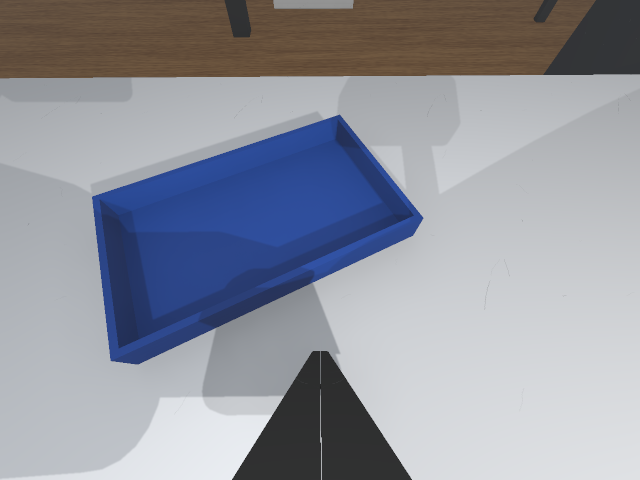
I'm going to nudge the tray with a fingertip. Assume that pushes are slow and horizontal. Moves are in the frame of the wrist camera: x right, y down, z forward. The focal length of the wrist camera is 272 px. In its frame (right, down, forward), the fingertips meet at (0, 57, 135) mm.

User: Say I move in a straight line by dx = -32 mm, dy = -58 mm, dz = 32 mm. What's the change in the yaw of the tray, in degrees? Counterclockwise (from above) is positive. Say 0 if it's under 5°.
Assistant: 0
